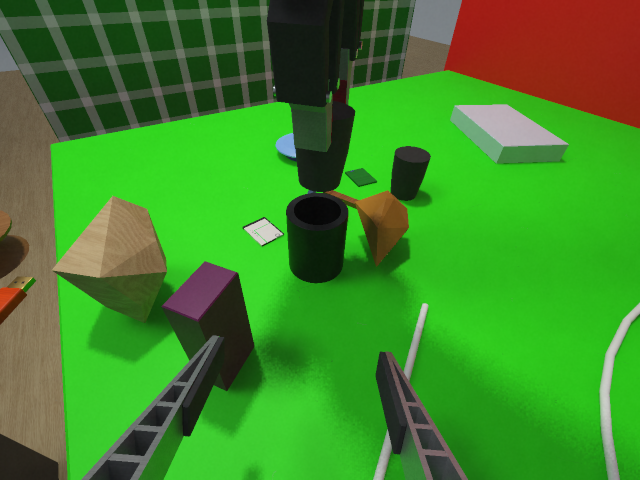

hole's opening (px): (317, 210)
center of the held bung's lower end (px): (319, 180)
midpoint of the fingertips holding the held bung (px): (323, 125)
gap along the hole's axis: 24 mm
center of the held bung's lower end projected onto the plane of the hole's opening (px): (318, 210)
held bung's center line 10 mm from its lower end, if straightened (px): (319, 167)

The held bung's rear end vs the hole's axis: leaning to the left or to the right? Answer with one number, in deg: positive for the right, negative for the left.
2

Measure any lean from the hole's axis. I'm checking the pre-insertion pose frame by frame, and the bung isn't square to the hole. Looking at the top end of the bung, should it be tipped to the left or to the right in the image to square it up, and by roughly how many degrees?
To the left, about 2°

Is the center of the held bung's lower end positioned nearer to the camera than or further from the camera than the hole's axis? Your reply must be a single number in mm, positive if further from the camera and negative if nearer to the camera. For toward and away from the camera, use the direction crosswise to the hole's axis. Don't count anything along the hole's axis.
-1
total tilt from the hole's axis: 3°
